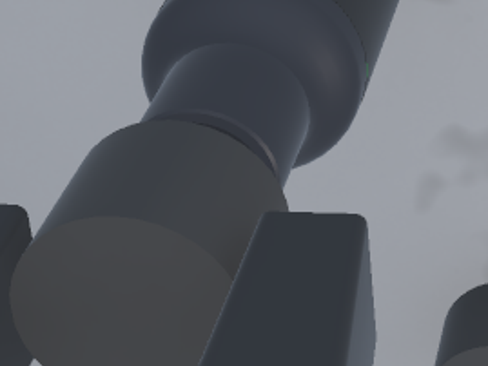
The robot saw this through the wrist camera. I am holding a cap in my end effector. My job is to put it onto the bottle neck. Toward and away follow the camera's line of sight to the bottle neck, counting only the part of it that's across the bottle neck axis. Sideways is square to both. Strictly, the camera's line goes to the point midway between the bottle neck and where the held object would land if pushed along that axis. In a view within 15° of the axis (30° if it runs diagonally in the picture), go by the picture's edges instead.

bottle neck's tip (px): (200, 178)
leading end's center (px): (182, 211)
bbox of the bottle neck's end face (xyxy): [121, 110, 279, 244]
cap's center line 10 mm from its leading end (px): (149, 276)
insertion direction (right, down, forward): [0.04, -0.45, 0.89]
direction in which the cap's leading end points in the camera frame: [0.05, -0.45, 0.89]
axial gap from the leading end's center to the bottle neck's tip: 9.5 mm
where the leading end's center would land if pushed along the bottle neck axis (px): (210, 157)
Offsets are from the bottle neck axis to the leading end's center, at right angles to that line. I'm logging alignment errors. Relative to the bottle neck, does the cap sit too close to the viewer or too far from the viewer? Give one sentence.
It sits too close to the viewer.
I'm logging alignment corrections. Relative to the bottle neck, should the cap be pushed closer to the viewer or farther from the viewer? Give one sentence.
It should be pushed farther from the viewer.
